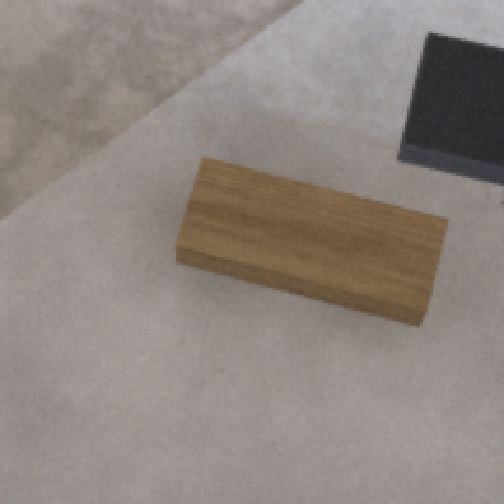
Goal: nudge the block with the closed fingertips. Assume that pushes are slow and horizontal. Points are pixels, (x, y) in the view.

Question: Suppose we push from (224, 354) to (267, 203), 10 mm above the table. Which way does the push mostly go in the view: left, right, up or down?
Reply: up

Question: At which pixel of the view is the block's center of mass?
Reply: (310, 241)

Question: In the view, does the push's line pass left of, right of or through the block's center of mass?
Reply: Left of it

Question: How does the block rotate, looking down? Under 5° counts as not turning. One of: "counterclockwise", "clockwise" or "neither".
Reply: clockwise
